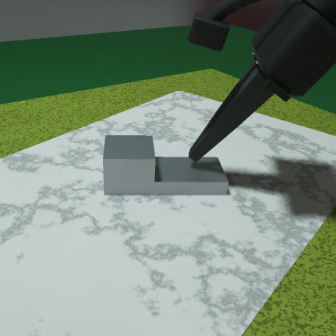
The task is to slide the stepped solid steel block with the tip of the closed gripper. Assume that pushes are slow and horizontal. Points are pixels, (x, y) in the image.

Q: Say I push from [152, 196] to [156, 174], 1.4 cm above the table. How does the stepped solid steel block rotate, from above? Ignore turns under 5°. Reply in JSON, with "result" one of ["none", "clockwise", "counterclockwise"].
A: {"result": "counterclockwise"}
